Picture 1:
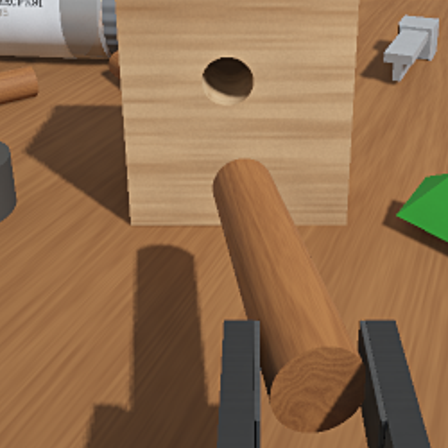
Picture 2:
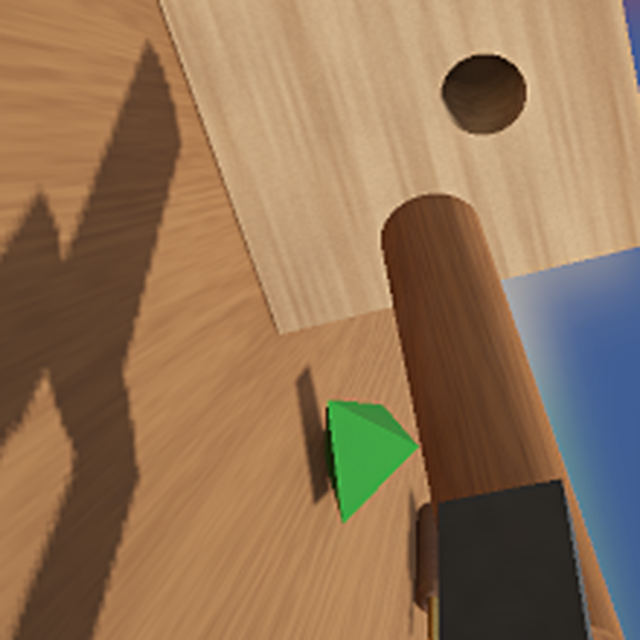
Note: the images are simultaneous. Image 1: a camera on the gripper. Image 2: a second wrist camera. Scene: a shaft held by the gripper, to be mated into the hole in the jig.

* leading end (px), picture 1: (242, 186)
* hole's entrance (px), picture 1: (227, 81)
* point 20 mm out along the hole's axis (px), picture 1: (225, 107)
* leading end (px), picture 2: (431, 235)
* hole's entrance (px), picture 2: (483, 95)
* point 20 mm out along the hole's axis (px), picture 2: (495, 136)
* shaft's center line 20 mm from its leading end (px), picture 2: (455, 325)
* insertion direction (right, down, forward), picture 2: [-0.05, -0.36, 0.93]
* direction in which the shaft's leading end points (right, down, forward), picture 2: [-0.17, -0.50, 0.85]
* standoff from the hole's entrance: 3.95 cm
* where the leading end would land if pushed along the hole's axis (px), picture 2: (420, 136)
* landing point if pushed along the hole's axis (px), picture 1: (243, 120)
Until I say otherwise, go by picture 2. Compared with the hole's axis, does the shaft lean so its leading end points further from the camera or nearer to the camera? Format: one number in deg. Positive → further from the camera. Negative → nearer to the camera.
-10.2
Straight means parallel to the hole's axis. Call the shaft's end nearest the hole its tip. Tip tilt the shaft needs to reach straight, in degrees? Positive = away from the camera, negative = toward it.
+10.2°
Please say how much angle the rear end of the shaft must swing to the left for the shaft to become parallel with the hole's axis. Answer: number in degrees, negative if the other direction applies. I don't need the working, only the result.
+4.8
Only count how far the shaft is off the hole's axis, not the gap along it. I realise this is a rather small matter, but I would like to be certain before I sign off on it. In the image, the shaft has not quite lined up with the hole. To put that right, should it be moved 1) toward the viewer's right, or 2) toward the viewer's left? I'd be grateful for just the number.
1
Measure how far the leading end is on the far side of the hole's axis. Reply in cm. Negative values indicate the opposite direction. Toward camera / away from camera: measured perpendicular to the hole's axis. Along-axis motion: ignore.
+0.58
